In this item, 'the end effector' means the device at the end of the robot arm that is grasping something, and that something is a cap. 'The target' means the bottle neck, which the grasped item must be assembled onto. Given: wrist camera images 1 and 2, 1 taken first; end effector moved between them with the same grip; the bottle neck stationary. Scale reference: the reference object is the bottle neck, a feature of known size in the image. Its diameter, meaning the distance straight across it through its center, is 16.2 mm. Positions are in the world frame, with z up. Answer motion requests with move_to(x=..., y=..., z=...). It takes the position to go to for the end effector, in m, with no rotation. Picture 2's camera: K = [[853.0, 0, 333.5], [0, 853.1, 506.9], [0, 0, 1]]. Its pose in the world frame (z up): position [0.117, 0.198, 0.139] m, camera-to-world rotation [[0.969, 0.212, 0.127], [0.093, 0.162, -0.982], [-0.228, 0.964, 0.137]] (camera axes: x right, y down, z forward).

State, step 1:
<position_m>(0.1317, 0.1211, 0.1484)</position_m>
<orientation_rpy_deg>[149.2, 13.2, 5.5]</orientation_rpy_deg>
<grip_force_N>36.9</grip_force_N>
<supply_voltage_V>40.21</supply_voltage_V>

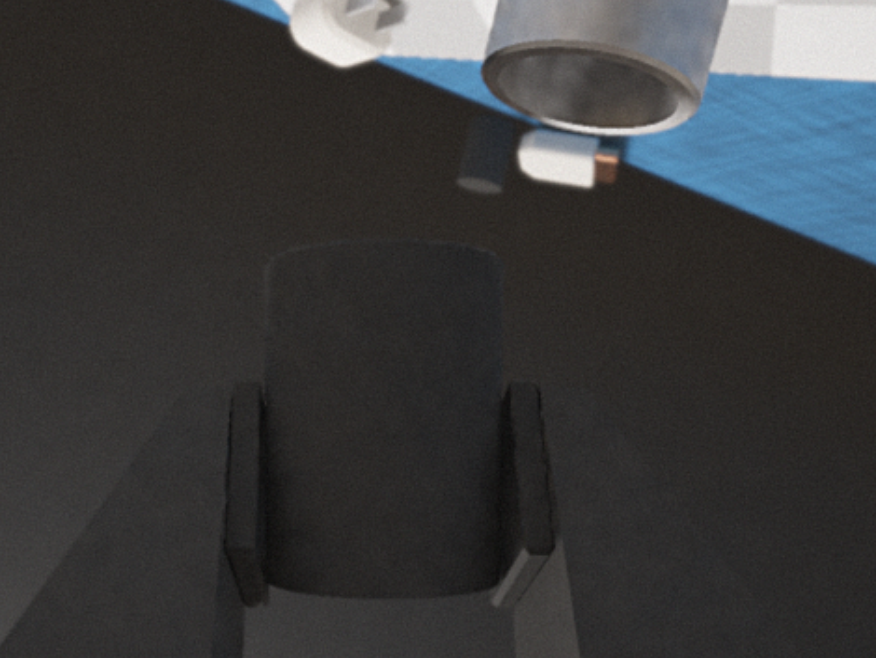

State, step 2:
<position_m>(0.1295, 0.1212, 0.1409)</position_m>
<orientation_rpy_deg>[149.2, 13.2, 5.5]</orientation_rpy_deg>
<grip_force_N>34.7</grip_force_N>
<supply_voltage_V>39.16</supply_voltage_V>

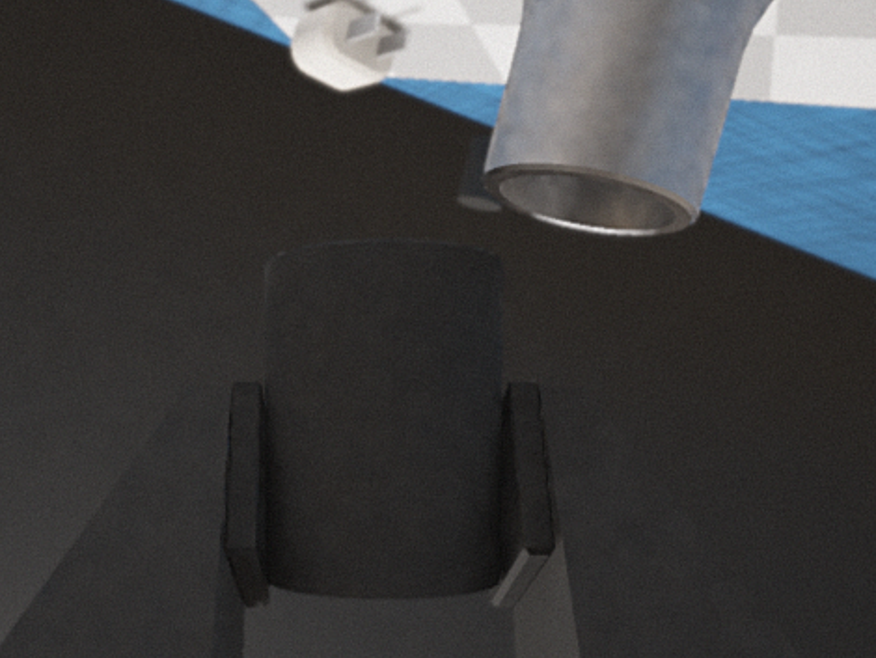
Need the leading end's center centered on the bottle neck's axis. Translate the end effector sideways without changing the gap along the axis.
move_to(x=0.1425, y=0.1301, z=0.1409)
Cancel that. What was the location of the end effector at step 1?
(0.1317, 0.1211, 0.1484)
